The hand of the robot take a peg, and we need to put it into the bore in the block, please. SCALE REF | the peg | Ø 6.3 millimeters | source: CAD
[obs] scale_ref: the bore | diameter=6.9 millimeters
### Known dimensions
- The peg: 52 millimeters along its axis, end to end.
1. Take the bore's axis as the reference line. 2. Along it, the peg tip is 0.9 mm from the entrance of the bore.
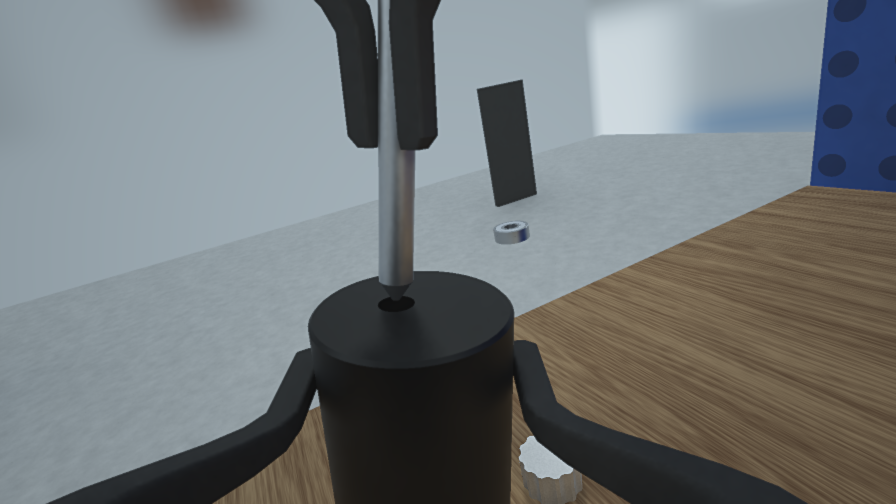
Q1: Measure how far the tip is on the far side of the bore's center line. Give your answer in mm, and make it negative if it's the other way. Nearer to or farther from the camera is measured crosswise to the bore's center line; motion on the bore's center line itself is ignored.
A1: 0.1

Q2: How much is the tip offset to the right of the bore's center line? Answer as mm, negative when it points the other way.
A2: 0.0

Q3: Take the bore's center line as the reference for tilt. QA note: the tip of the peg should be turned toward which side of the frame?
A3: Right

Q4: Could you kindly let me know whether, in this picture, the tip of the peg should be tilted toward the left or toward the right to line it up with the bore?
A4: The tip should be tilted toward the right.

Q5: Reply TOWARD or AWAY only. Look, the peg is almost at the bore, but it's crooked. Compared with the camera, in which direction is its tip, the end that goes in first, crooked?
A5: TOWARD

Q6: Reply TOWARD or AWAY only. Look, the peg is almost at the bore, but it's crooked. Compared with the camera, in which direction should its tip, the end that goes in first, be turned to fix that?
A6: AWAY
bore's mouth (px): (396, 303)
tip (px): (395, 299)
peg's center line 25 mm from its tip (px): (396, 162)
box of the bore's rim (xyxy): [377, 295, 414, 312]
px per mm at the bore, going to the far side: 2.3
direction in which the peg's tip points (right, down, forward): [-0.04, 0.96, 0.27]
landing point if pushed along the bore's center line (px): (396, 303)
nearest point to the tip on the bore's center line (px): (396, 299)
